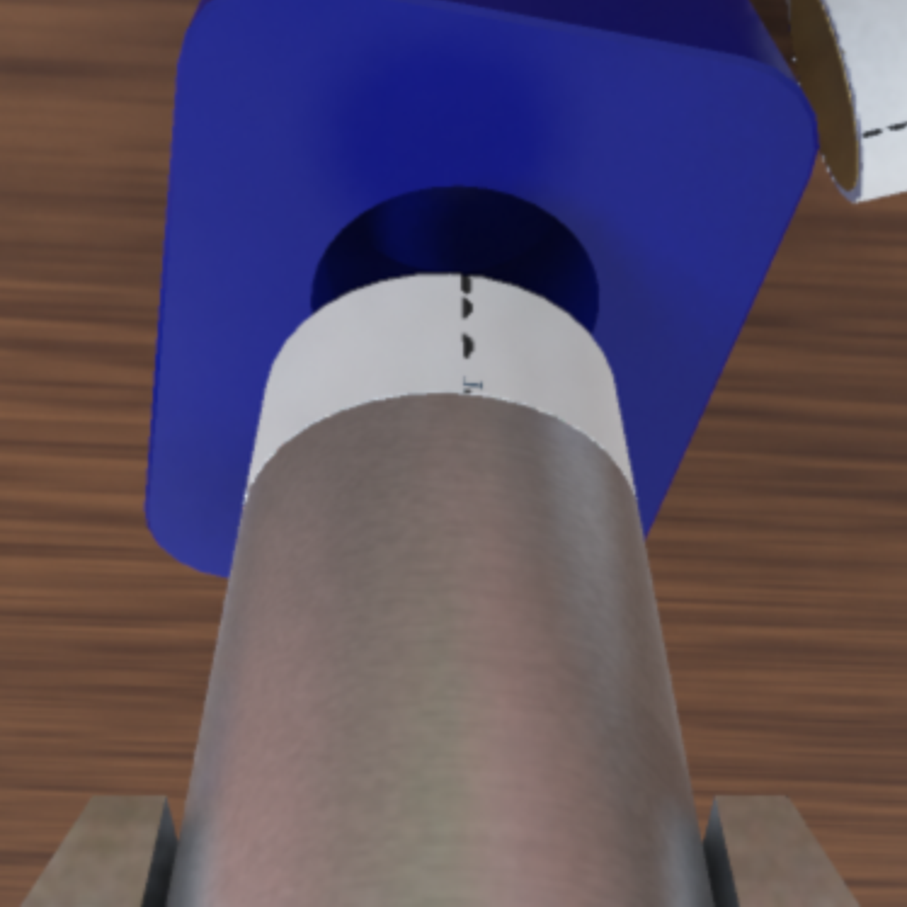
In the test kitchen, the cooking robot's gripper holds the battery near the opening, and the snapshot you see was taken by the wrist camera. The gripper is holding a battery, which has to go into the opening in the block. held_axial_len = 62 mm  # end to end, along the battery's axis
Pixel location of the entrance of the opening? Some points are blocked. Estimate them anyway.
(455, 307)

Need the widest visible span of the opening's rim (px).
288 px

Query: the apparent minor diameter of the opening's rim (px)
225 px

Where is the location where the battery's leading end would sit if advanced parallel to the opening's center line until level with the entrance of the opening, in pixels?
(441, 255)

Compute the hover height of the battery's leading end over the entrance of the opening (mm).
24.8 mm

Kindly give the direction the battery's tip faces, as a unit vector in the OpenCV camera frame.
[0.00, -0.55, 0.84]

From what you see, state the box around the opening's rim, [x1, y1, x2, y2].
[310, 186, 598, 412]

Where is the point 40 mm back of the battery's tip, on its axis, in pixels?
(440, 857)

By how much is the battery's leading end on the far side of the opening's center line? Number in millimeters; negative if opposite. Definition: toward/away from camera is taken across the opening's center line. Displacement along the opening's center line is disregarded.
-7.5

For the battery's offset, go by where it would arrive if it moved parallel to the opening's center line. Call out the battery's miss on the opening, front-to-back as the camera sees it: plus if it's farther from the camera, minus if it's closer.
-7.5 mm

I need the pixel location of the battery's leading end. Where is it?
(440, 411)
